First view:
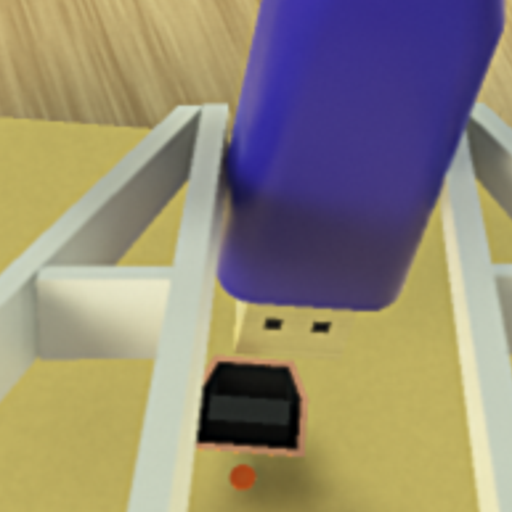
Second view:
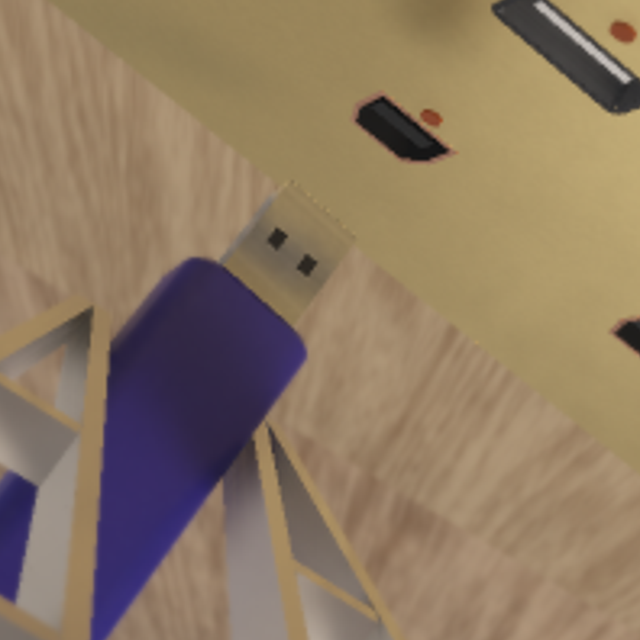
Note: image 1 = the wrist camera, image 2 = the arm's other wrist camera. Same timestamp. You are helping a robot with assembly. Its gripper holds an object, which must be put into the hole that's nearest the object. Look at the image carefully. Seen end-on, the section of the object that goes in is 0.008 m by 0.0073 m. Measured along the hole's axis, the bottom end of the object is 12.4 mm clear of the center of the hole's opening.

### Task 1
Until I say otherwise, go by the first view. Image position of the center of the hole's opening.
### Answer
[249, 404]

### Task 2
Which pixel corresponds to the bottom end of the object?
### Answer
[287, 314]

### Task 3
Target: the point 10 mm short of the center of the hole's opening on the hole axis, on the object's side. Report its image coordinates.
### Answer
[253, 336]

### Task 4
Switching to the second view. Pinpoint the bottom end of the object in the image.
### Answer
[307, 219]

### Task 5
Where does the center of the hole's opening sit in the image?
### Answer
[397, 131]

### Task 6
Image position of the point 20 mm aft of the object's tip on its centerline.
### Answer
[185, 381]

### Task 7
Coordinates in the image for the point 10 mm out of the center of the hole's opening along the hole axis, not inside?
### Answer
[344, 214]

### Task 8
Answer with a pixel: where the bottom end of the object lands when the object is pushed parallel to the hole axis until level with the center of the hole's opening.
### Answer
[374, 116]

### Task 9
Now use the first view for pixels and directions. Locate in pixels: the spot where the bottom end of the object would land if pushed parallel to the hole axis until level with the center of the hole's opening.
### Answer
[281, 399]

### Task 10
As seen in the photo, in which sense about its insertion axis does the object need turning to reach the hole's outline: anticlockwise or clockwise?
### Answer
clockwise

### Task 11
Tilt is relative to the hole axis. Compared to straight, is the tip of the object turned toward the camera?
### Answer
No

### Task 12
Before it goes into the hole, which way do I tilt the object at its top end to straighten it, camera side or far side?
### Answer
Far side

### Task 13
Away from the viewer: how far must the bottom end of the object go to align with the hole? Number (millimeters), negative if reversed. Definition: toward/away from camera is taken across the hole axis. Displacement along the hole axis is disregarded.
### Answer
-1

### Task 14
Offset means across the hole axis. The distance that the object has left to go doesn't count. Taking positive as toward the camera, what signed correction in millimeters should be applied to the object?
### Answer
+1 mm

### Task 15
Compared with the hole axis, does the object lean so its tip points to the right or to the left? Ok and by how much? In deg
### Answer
Left, 5.5 deg

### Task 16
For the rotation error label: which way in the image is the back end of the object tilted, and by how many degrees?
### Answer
Right, 5.5°

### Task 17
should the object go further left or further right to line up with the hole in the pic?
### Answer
further left

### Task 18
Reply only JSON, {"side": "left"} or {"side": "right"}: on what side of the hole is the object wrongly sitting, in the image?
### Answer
{"side": "right"}
